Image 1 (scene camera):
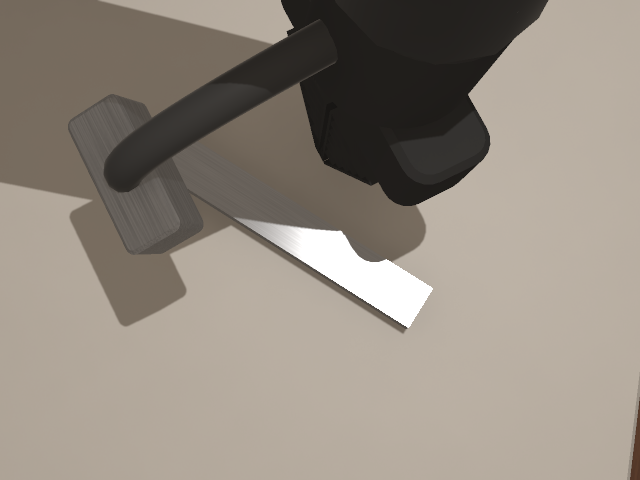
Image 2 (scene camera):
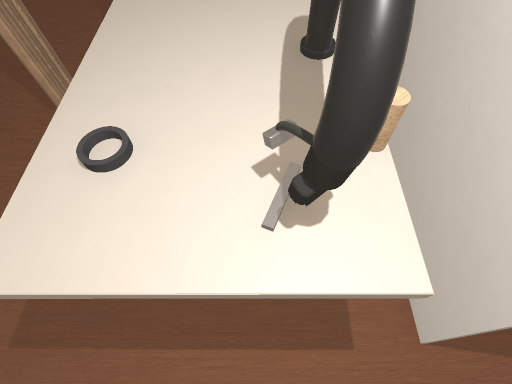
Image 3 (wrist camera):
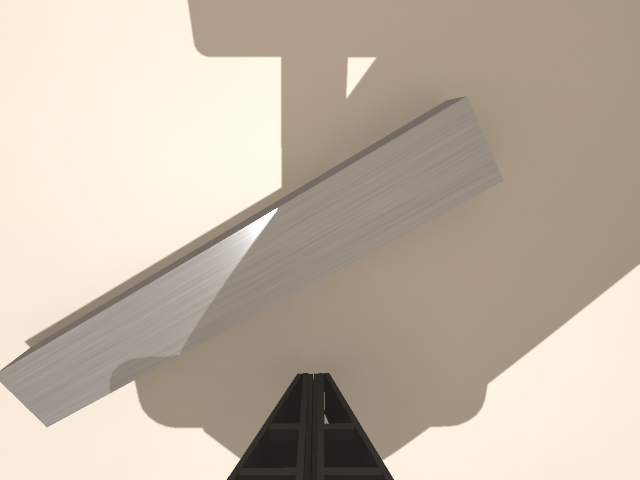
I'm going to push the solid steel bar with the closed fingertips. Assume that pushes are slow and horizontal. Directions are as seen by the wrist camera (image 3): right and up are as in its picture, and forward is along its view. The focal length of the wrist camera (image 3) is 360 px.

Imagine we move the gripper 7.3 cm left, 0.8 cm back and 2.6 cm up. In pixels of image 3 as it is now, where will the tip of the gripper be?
[42, 310]

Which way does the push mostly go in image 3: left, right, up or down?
left

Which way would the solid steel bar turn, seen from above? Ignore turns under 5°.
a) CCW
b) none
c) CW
c
